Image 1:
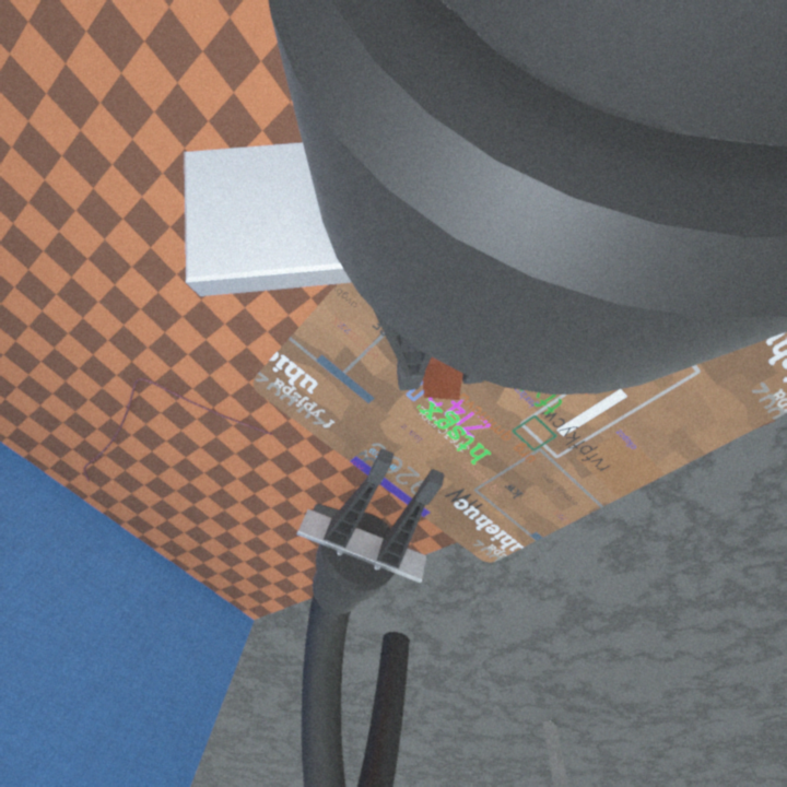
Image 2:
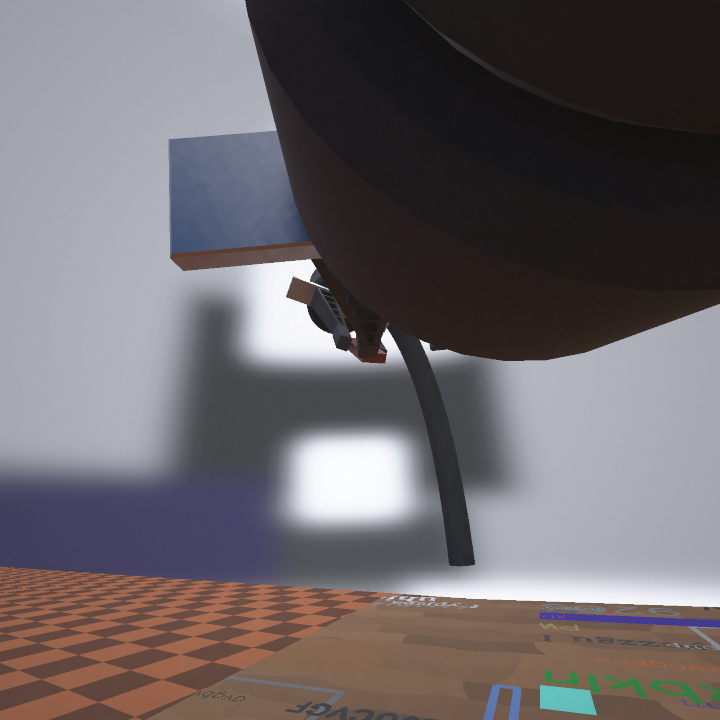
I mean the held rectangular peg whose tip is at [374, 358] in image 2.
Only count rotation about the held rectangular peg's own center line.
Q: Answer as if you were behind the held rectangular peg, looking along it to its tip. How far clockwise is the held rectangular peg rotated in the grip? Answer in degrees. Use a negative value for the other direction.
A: 13

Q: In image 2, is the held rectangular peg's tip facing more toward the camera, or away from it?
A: toward

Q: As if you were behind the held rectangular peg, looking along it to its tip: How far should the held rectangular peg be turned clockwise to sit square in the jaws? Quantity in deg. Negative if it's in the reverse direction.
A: -13
